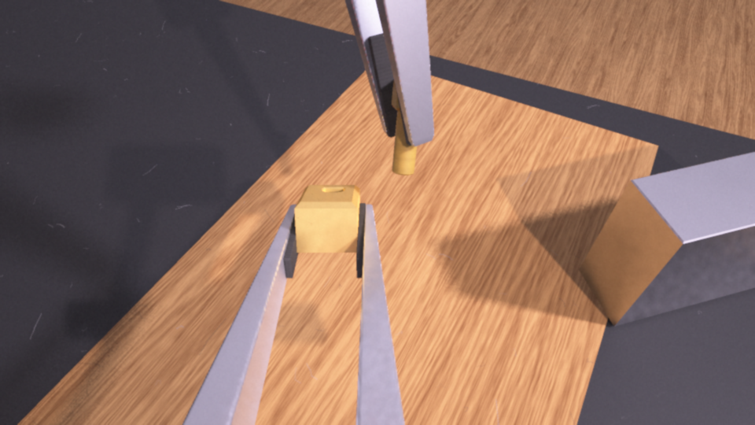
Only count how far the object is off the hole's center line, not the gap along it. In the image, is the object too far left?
No

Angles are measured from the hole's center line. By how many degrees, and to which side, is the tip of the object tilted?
5° to the left

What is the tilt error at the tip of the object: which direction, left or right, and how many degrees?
Left, 5°

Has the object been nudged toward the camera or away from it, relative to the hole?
Toward it

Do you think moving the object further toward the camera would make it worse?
Yes
